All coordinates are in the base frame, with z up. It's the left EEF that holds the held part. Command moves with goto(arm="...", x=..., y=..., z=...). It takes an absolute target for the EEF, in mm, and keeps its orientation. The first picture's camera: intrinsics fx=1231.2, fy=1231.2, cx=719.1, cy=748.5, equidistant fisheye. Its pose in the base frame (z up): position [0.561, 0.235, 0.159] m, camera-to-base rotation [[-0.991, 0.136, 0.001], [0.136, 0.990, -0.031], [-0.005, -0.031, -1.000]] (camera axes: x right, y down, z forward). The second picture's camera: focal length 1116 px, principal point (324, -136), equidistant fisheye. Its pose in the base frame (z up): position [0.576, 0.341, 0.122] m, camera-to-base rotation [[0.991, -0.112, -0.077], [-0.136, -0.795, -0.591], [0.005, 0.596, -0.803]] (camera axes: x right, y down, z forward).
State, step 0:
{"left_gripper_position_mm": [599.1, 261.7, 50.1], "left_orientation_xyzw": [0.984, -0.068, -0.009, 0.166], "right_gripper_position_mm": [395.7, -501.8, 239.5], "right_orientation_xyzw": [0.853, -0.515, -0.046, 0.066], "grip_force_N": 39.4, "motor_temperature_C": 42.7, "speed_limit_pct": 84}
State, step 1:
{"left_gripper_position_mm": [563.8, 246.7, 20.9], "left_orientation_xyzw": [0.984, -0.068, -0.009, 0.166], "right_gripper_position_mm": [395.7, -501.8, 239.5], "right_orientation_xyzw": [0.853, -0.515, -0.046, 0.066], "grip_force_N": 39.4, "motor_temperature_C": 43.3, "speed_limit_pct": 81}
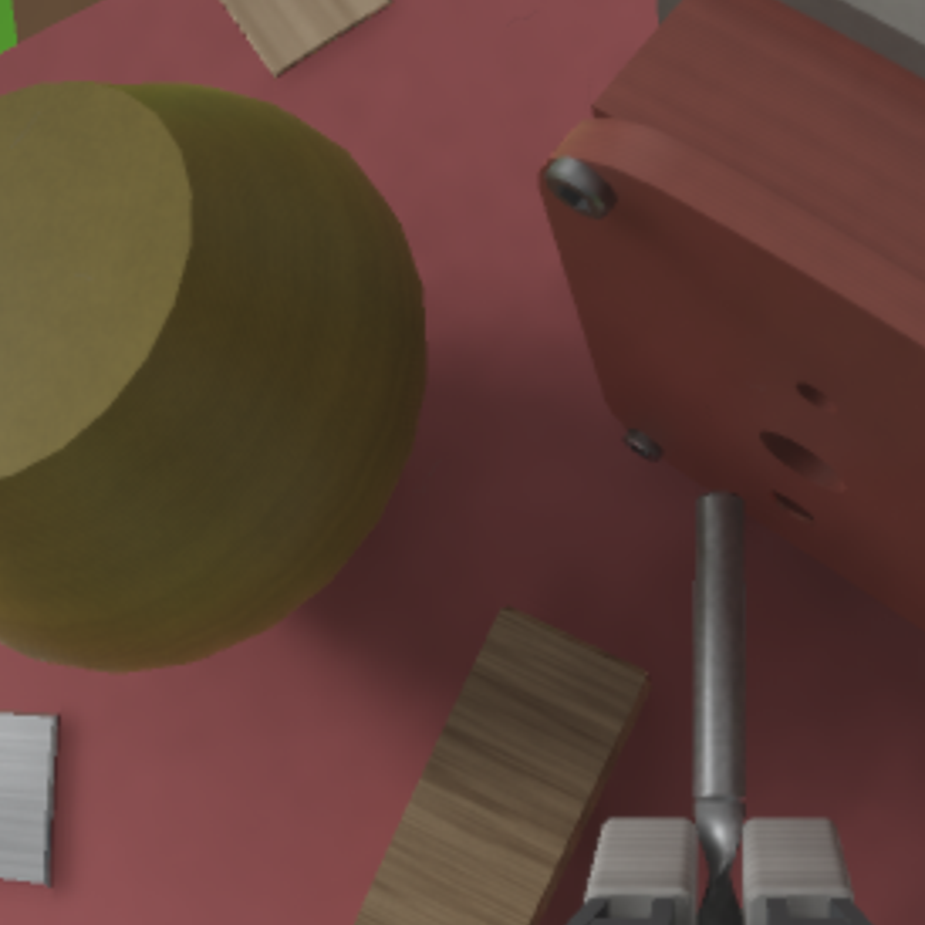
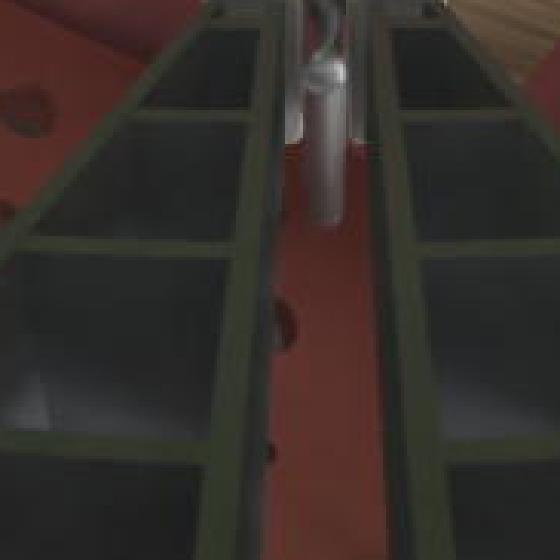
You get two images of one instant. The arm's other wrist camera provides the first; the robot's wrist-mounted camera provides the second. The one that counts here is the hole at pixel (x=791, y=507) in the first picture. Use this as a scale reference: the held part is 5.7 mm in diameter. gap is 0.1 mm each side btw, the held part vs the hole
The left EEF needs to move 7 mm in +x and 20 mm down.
goto(arm="left", x=570.8, y=246.7, z=0.9)
